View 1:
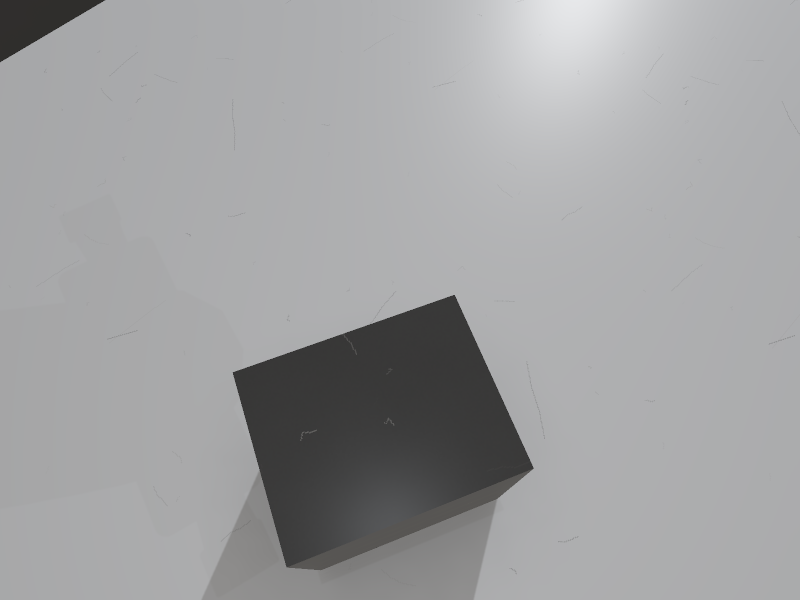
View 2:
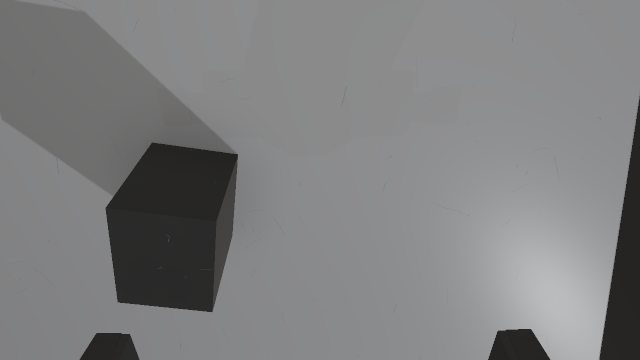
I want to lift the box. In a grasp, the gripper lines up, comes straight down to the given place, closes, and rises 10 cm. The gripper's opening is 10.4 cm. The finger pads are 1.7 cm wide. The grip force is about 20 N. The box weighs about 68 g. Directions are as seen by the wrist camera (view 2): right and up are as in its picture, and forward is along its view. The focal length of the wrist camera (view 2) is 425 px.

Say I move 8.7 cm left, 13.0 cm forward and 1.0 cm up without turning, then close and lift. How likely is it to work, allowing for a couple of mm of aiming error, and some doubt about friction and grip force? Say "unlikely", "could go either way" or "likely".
likely

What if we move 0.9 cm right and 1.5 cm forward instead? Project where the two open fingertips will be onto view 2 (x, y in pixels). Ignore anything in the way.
(185, 332) and (500, 329)

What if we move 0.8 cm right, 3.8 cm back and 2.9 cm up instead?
(99, 285) and (604, 281)

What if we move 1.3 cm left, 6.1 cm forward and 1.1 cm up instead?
(166, 270) and (404, 268)
